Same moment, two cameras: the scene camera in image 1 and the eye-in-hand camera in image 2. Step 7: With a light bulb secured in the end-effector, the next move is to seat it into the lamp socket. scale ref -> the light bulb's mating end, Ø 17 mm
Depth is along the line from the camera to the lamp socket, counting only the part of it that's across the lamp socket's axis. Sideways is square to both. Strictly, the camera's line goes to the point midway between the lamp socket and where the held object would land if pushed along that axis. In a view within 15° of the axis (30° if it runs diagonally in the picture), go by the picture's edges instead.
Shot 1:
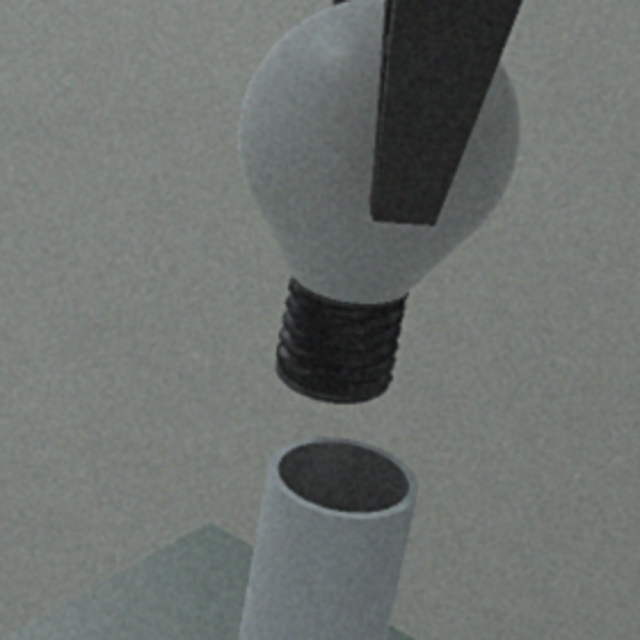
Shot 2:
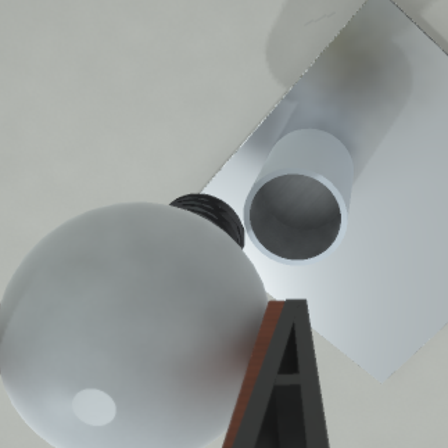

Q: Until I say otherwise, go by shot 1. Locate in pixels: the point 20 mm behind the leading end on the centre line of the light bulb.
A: [354, 255]
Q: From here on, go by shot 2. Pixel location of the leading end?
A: [201, 233]
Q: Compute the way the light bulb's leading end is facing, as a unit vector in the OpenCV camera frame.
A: [0.03, -0.38, 0.93]
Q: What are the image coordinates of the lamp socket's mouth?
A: [295, 218]
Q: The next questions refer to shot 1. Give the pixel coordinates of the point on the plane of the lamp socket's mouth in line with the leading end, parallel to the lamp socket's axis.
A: [325, 411]
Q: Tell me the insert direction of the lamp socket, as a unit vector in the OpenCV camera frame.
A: [-0.02, 0.85, 0.53]
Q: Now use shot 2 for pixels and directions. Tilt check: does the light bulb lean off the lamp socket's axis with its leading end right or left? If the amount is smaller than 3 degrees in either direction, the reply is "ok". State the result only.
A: ok
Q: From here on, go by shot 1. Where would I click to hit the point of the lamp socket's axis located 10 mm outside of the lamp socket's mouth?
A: [355, 416]
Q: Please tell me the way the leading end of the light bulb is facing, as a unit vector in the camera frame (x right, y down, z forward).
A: [-0.02, 0.85, 0.53]
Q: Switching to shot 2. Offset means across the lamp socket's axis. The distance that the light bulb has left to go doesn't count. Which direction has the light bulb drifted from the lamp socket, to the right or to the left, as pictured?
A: It has drifted to the left.
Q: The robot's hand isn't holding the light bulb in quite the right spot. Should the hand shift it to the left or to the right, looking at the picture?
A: It should shift it to the right.
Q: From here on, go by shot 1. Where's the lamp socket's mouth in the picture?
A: [343, 476]
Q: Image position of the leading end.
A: [331, 376]
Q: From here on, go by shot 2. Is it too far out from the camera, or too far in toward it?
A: Too far out from the camera, 9 mm.
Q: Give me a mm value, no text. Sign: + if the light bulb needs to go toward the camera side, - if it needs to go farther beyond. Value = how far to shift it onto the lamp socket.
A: 9
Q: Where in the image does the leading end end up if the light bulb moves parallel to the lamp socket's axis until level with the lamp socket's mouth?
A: [208, 222]
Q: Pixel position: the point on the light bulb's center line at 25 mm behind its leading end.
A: [166, 290]
